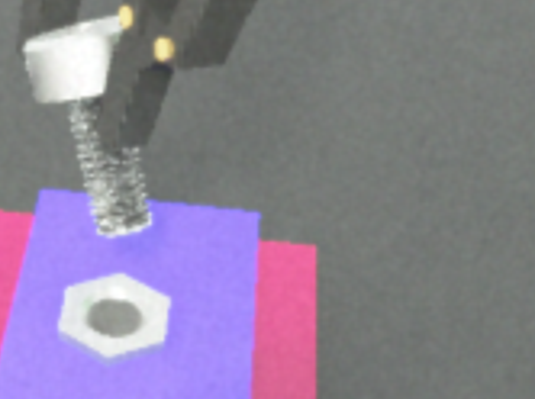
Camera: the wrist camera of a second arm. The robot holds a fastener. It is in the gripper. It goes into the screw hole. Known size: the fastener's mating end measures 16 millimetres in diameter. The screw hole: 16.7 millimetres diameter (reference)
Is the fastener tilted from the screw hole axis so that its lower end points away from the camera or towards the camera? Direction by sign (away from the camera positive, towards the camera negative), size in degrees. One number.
-25

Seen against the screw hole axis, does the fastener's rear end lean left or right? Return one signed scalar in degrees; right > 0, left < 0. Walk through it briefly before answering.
Lower end at [124, 228]
50 mm back along its center line: [82, 37]
If it were straight, that would be at [137, 62]
The difference has a component of 58.2 px left
At about 4.11 px/mm, that's 58.2 / 4.11 = 14.2 mm
Its rear end leans asin(14.2 / 50) = 16° that way, so its lower end points right
So: -16

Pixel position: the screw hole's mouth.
[115, 312]

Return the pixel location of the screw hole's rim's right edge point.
[143, 314]

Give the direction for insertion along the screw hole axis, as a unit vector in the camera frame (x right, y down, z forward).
[-0.04, 0.64, 0.76]

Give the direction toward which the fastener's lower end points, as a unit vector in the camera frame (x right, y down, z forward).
[0.22, 0.89, 0.41]

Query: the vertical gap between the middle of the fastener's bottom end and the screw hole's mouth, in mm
31.1 mm

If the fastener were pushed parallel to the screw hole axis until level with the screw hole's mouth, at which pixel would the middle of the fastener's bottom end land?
[117, 311]
